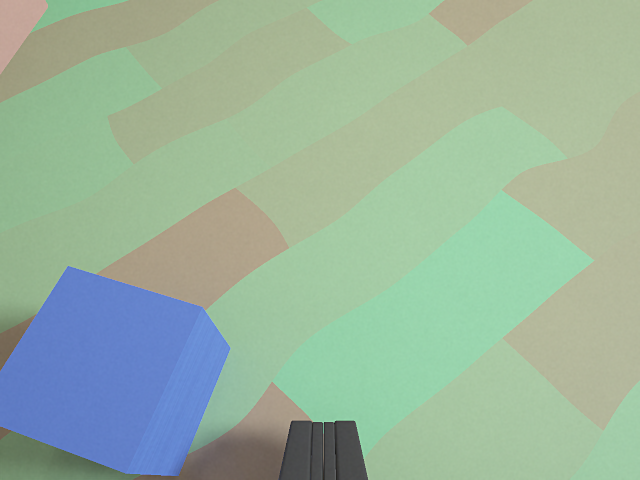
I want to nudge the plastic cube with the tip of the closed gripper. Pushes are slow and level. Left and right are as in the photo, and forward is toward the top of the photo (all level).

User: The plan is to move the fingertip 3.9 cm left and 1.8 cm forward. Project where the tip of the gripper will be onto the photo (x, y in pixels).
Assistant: (167, 369)

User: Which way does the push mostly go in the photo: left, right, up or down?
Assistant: left

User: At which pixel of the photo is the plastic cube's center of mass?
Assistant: (125, 375)

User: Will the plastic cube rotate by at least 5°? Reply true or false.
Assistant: true

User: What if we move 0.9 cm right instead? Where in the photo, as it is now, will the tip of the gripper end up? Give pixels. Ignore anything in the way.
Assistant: (363, 447)
